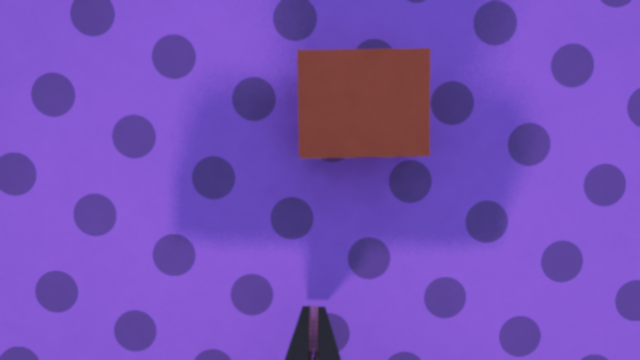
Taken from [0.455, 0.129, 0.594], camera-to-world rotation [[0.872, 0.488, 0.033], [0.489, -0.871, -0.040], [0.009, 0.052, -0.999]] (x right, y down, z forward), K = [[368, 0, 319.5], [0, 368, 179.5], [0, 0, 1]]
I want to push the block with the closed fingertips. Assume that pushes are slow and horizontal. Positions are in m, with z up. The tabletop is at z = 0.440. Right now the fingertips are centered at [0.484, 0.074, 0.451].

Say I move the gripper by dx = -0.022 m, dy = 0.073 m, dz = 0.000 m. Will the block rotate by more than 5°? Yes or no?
No

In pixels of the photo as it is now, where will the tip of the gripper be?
[355, 128]

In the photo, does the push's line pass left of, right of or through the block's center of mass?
Through it
